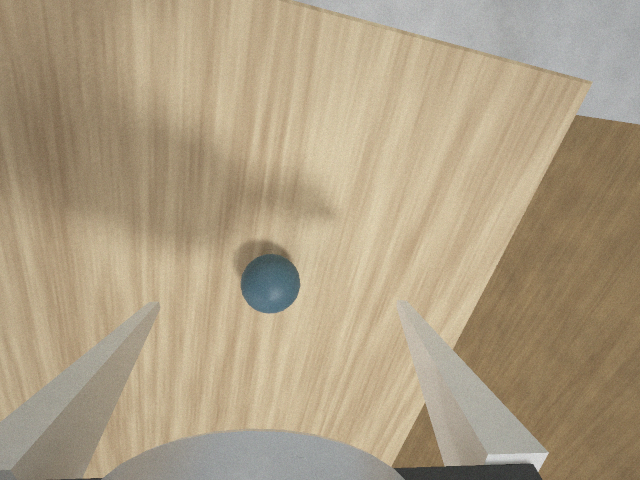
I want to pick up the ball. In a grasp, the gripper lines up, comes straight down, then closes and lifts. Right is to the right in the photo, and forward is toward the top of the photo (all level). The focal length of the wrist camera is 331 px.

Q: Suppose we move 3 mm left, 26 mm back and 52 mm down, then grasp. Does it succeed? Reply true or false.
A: true

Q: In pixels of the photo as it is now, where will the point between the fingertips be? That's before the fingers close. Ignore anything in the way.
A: (283, 285)
